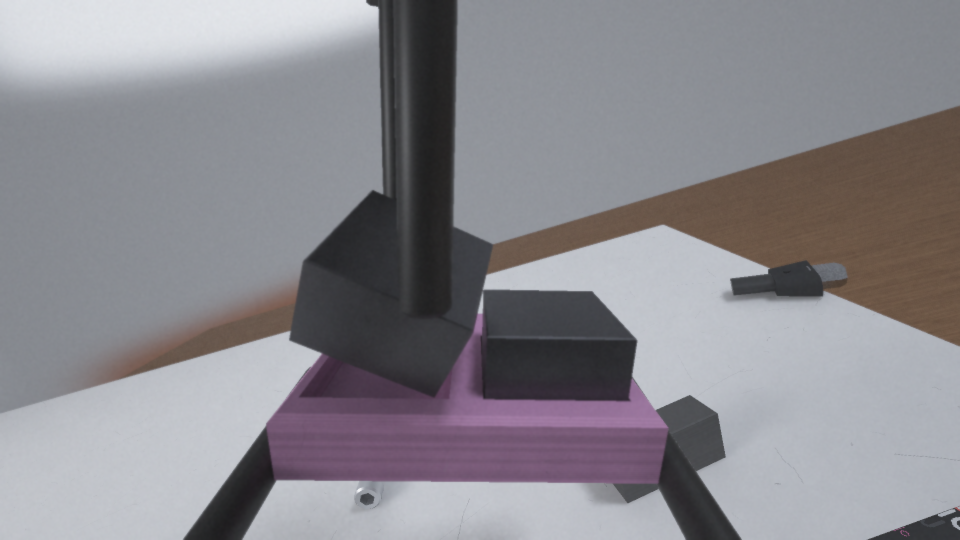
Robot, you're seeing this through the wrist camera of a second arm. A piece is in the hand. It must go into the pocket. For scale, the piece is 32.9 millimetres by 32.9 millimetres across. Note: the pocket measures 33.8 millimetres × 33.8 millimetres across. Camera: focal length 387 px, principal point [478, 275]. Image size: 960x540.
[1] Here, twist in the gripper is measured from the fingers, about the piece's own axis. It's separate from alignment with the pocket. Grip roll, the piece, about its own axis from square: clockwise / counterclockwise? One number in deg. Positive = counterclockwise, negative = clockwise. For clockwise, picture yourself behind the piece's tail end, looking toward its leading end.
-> -16

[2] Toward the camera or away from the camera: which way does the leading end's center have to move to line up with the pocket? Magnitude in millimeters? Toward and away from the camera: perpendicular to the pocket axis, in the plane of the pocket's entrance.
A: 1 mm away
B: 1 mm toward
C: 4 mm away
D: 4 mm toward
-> C

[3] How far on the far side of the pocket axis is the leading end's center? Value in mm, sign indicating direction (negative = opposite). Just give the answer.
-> -4

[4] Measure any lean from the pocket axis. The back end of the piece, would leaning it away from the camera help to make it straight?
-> Yes

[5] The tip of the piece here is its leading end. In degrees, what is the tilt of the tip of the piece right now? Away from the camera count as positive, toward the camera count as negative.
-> +26°

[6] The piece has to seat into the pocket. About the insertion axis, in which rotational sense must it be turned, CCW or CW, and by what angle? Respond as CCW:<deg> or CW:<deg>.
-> CCW:5

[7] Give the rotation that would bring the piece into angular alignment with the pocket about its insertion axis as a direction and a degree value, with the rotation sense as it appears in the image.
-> anticlockwise 5 deg

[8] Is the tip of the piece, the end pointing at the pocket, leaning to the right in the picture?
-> No

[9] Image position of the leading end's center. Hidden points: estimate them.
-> [388, 320]

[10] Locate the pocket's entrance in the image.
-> [389, 361]

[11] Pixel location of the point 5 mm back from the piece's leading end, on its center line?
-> [393, 306]

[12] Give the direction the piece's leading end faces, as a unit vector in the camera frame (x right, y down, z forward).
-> [-0.39, 0.73, 0.57]

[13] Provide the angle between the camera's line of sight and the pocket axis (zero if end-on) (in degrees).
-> 62°

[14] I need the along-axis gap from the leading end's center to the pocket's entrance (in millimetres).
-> 13 mm

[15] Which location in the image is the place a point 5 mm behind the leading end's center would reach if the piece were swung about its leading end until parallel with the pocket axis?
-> [387, 301]

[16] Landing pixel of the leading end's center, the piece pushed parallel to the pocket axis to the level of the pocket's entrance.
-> [390, 368]

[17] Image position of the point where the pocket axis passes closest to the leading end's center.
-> [387, 314]
